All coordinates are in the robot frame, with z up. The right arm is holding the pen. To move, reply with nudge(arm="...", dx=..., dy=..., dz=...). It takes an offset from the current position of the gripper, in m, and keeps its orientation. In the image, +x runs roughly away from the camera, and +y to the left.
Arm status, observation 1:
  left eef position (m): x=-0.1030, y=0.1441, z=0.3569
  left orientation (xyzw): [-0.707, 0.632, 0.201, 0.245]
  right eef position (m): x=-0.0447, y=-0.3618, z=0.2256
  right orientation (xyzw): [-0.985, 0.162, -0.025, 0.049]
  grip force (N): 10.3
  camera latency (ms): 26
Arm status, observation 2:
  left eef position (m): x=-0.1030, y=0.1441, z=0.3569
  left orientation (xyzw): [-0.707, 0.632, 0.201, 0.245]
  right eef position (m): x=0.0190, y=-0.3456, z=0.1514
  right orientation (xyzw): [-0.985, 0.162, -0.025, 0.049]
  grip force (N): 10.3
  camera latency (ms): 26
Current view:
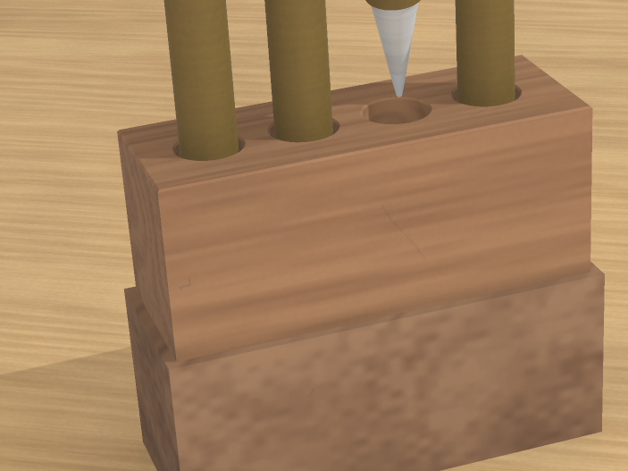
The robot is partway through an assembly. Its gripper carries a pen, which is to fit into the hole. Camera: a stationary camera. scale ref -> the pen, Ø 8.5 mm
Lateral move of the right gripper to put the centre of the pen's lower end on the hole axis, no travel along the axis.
nudge(arm="right", dx=-0.0051, dy=0.0010, dz=0.0000)
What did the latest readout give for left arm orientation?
[-0.707, 0.632, 0.201, 0.245]
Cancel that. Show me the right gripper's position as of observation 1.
x=-0.0447, y=-0.3618, z=0.2256
